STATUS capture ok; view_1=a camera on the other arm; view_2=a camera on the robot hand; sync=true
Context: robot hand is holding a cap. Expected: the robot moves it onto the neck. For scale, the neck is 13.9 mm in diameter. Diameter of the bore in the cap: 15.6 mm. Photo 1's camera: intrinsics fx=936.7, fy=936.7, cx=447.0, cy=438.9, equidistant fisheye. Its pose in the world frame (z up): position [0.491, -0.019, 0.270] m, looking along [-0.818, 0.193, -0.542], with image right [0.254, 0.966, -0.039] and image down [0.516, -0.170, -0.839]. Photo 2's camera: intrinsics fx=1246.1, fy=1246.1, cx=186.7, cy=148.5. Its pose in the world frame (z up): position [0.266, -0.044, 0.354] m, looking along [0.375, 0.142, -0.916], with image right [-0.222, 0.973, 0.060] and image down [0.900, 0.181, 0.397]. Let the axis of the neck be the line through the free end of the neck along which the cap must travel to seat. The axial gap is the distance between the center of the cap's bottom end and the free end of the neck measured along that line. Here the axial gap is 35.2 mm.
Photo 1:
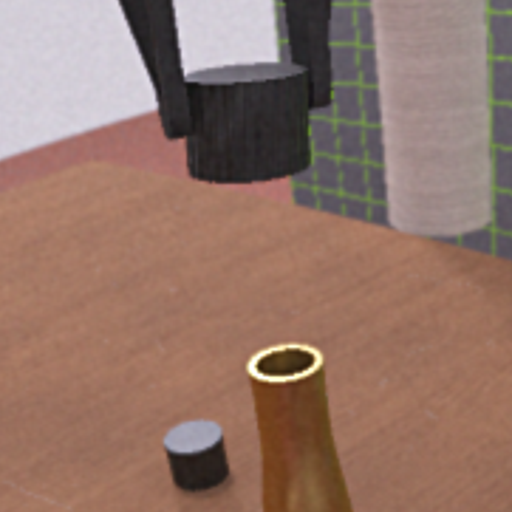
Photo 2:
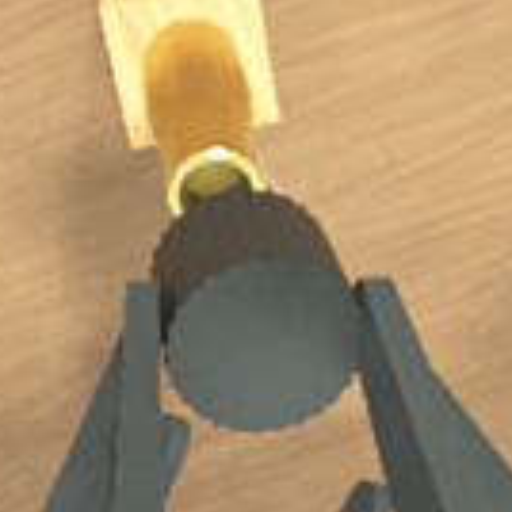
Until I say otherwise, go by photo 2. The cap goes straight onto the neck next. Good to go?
No. Swing the cap's rear end 3 deg left, pivoting on its leading end. Move the cap 1.3 mm left and 7.1 mm farther from the camera. Then slide it straight on.
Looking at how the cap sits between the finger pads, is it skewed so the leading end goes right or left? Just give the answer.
Left
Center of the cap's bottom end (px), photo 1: x=249, y=167
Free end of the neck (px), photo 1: x=285, y=362
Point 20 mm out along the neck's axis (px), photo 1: x=271, y=260
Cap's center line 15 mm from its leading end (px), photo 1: x=244, y=82
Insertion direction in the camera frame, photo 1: [0.04, 0.84, 0.54]
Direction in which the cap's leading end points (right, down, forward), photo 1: [-0.01, 0.85, 0.52]
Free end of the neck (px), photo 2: x=216, y=195
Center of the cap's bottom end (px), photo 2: x=241, y=270
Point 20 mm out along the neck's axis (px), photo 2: x=228, y=262
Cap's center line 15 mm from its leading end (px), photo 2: x=263, y=339
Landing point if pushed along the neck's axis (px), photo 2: x=216, y=150
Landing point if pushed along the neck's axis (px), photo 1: x=273, y=347
